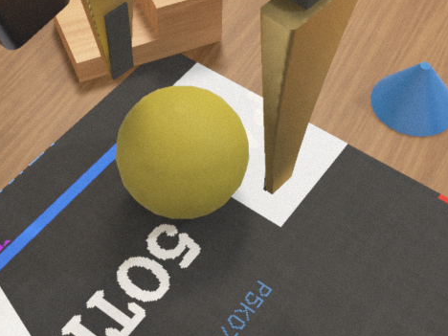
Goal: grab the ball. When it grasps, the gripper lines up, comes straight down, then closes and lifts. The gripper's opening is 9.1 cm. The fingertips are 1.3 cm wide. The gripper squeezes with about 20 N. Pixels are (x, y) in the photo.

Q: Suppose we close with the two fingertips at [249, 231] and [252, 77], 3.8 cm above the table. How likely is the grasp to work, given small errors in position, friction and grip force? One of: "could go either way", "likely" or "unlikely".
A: unlikely
